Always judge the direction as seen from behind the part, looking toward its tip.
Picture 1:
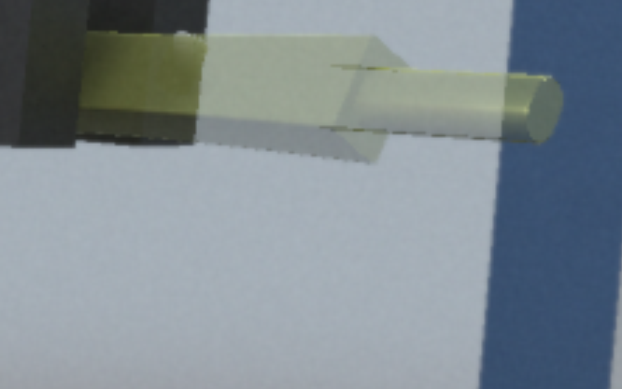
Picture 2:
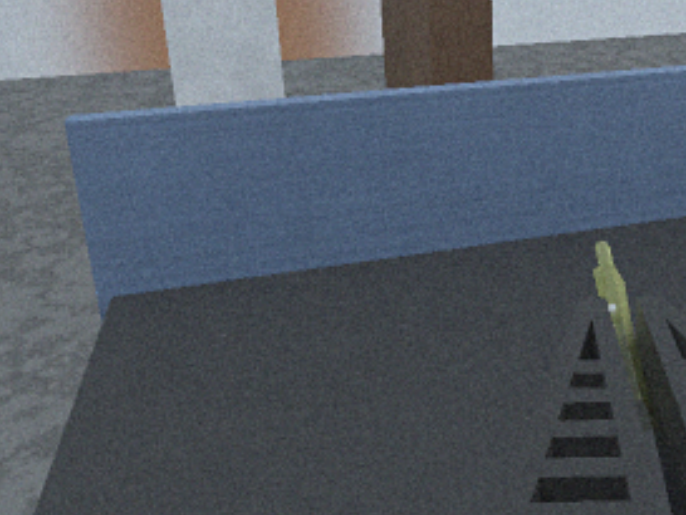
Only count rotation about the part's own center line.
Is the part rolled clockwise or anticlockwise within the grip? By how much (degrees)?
anticlockwise, 30°
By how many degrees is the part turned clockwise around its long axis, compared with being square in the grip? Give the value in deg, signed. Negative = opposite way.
-30
